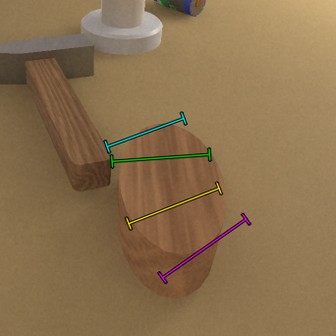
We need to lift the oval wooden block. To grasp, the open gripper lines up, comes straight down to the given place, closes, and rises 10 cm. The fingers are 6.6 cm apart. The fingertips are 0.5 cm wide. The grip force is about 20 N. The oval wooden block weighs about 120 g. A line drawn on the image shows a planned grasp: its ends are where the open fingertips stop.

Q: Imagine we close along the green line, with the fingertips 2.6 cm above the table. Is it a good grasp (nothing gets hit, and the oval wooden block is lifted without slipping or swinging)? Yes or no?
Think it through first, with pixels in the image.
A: Open fingertips: [112, 161] and [209, 154]
Way in: clear.
The fingers overlap it by 0.9 cm from their tips.
Width at the pads: 5.2 cm
Once gripped, the pads press on it about 15° from head-on.
Weight: about 120 g
Center of mass: [168, 200], 3.2 cm horizontally from the middle of where it's gripped
The pads can hold that.
Answer: Yes
